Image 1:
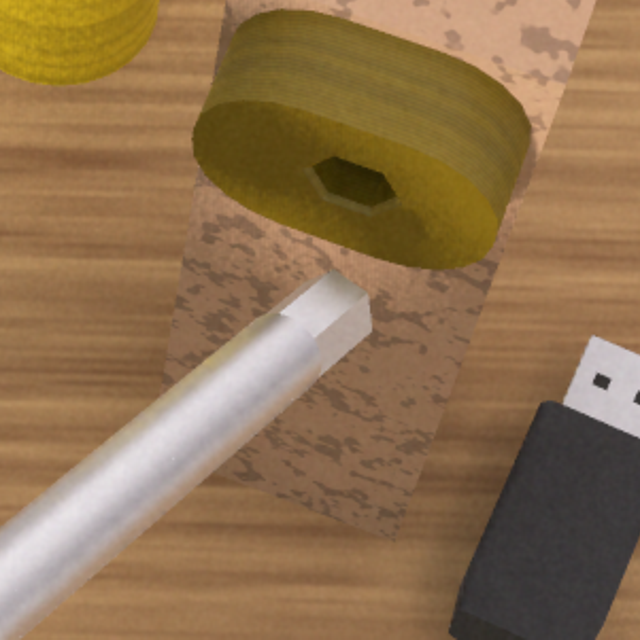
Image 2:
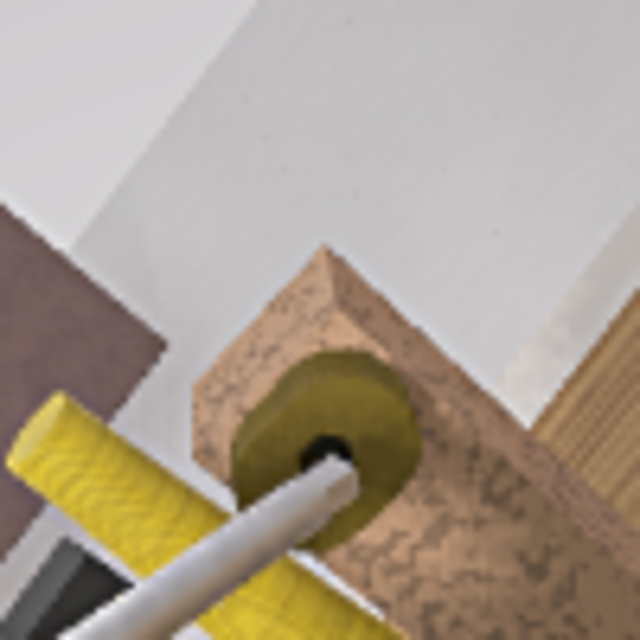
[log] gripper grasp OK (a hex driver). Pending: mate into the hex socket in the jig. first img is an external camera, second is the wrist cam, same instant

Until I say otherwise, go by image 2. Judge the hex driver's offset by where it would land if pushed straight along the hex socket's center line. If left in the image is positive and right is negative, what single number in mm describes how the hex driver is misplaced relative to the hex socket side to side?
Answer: -1 mm
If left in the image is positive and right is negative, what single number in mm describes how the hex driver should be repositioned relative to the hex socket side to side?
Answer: +1 mm
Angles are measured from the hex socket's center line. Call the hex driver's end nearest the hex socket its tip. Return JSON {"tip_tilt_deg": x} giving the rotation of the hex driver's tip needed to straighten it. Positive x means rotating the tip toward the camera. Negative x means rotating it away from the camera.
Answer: {"tip_tilt_deg": 10}
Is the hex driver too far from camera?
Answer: No
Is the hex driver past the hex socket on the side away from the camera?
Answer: No
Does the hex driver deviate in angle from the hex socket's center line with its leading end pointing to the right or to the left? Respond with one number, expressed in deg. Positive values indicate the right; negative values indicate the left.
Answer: +30
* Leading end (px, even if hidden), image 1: [340, 304]
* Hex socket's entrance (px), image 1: [352, 186]
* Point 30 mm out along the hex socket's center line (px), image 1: [243, 463]
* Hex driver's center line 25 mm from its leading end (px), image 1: [192, 429]
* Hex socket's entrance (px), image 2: [327, 461]
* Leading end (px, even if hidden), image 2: [339, 480]
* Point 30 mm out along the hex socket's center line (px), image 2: [341, 561]
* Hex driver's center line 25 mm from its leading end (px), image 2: [251, 542]
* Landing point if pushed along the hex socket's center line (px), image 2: [333, 440]
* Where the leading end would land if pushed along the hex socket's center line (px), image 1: [385, 188]
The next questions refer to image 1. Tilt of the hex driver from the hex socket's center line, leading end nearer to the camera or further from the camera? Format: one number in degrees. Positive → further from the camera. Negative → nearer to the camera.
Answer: +26
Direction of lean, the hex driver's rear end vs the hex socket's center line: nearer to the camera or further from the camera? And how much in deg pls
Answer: 26° nearer
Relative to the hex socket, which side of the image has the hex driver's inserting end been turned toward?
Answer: Right
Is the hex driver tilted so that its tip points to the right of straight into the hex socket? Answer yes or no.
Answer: yes
